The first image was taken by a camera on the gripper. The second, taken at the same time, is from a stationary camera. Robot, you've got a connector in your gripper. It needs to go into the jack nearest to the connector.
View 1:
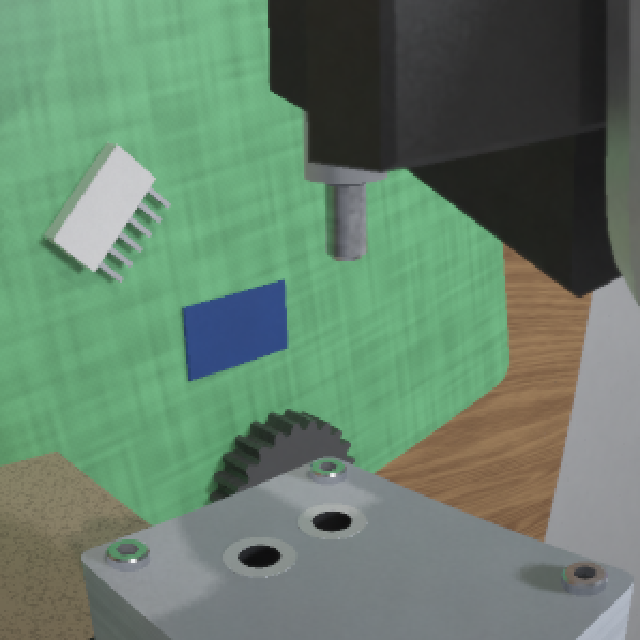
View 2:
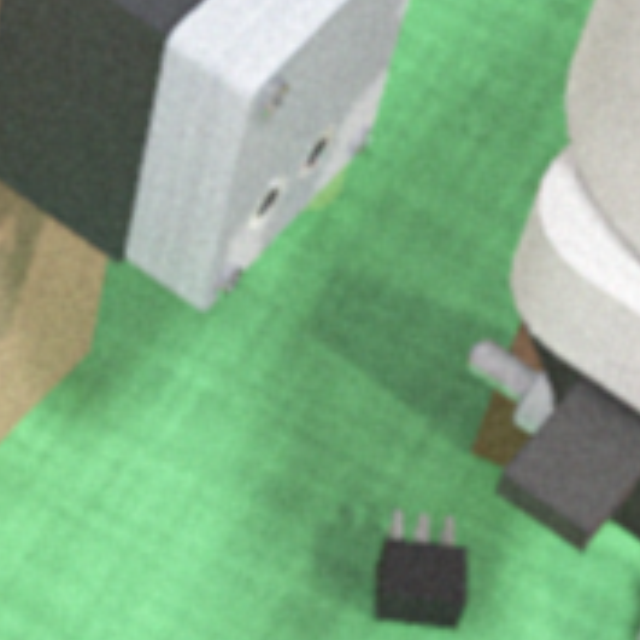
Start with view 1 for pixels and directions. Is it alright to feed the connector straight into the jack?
No. Move the connector 2.5 mm left. Then slide it straight in.
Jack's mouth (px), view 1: (332, 521)
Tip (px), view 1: (346, 257)
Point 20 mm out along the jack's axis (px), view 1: (329, 401)
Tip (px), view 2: (475, 350)
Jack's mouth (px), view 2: (267, 202)
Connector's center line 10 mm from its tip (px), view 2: (529, 387)
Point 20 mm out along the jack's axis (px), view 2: (370, 272)
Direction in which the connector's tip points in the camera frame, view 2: [-0.78, -0.53, 0.33]
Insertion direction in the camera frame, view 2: [-0.78, -0.53, 0.33]
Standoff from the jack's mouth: 40.9 mm
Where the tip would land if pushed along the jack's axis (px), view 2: (261, 205)
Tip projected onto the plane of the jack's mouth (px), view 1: (349, 519)
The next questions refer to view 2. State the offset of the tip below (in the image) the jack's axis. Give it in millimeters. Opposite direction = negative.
+0.9
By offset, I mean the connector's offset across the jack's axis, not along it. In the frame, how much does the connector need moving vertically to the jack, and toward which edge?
0.9 mm, toward the top edge
